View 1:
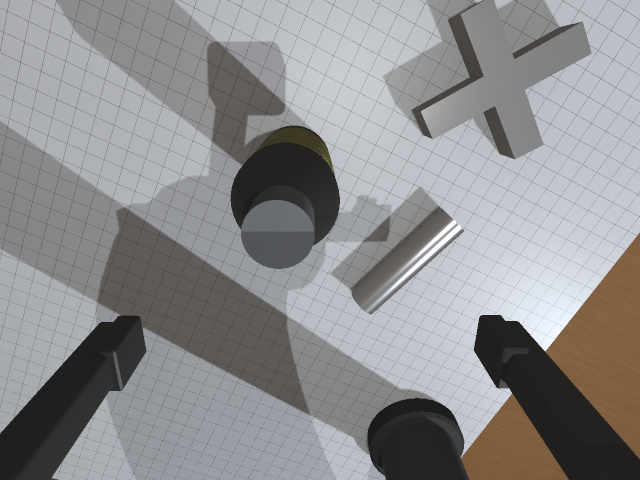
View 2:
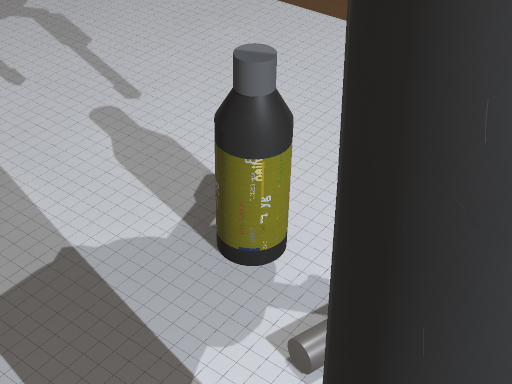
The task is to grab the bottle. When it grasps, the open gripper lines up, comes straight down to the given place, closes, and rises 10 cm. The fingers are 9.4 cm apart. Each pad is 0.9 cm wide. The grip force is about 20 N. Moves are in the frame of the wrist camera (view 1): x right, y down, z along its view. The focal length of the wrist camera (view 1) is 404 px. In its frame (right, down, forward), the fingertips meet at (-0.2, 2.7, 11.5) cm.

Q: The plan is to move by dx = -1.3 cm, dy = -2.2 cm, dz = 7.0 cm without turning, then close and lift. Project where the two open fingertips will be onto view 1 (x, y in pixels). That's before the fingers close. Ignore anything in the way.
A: (182, 250) and (387, 250)

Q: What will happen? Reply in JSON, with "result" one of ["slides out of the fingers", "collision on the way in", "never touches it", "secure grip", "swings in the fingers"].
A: {"result": "slides out of the fingers"}

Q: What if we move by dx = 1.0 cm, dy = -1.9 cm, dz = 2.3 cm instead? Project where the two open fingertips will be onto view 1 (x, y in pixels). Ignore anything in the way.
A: (202, 261) and (478, 261)

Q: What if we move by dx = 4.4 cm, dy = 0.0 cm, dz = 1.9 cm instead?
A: (303, 320) and (586, 320)

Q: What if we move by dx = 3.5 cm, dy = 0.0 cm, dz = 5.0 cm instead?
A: (283, 305) and (514, 305)
